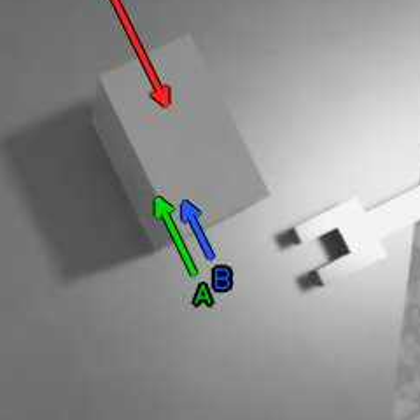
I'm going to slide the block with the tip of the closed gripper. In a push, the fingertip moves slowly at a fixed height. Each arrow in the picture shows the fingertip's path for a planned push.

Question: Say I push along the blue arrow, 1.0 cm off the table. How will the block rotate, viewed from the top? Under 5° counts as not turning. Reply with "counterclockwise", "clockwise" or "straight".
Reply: straight
